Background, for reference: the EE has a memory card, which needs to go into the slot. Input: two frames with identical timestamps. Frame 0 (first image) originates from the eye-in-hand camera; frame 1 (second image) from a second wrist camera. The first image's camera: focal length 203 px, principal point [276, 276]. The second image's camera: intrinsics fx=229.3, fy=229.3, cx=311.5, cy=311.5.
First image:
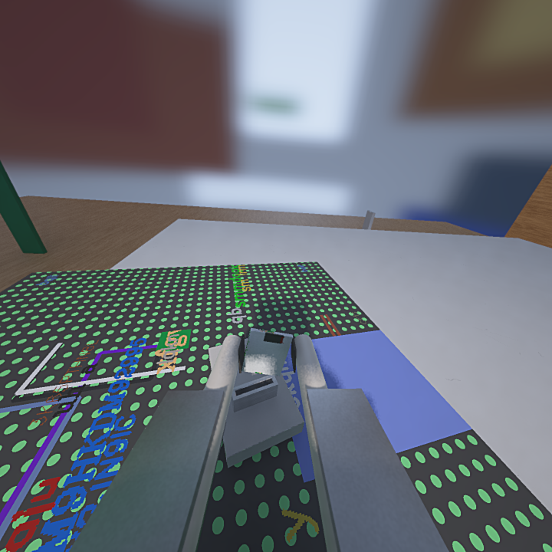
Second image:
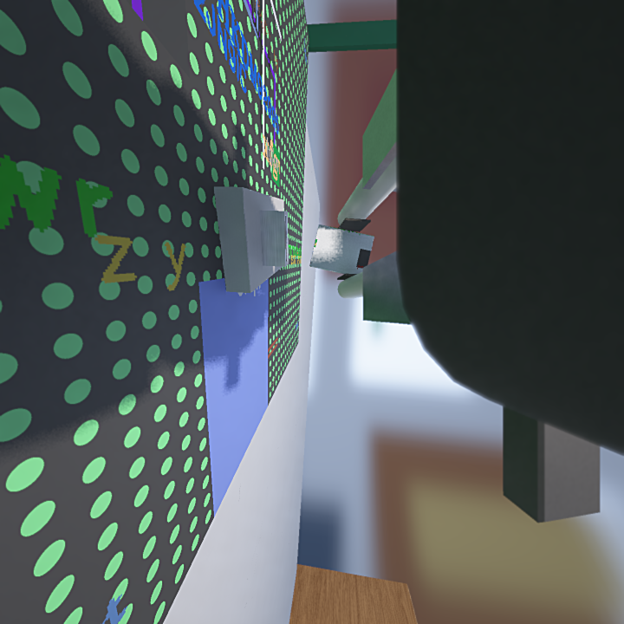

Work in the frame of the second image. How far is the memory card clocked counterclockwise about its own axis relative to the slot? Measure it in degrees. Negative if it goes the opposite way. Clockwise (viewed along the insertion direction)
-22
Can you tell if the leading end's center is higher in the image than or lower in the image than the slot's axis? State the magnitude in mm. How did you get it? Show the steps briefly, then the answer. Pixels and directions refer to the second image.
Leading end at [314, 245], slot at [286, 239]
Gap along the axis ≈ 16.6 mm
Pushed straight in, it lands at [285, 244]
Its miss has a component of 4.9 px toward the bottom of the picture
Scale that way ≈ 1.8 px/mm
Offset = 4.9 / 1.8 = 2.7 mm
So: 2.7 mm lower
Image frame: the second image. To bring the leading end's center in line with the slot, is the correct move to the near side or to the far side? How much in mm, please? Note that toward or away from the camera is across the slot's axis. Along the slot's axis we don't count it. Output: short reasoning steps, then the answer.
The second image: leading end at [314, 245], slot at [286, 239]
The first image: leading end at [260, 372], slot at [254, 386]
Let g be the gap along the axis, d the offset away from the second image's camera, and s the offset downward in the second image
s ≈ 2.7 mm
In the second image it looks 15.7 mm out along the axis: 0.98 g + 0.22 d = 15.7
In the first image it looks 7.4 mm out along the axis: 0.53 g + 0.82 d + 0.21 s = 7.4
Solving: g = 16.6 mm, d = -2.4 mm
So: 2.4 mm to the far side
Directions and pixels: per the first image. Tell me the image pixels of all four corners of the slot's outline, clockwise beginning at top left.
[235, 390], [271, 377], [273, 382], [236, 395]
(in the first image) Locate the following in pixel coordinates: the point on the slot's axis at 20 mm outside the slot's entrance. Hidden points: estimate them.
[255, 366]
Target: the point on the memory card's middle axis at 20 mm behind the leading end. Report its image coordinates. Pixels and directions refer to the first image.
[267, 348]
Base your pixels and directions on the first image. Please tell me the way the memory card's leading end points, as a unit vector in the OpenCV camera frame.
[-0.22, 0.88, 0.41]
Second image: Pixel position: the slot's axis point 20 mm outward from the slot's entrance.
[320, 240]
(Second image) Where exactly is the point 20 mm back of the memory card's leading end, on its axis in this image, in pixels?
[348, 253]
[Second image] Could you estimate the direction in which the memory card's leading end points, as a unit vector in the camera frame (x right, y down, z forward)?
[-0.98, -0.22, 0.02]
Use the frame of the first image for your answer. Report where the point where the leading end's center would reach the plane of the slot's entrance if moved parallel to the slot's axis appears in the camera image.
[259, 388]
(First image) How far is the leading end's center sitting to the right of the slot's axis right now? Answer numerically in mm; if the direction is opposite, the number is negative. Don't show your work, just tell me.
3.3
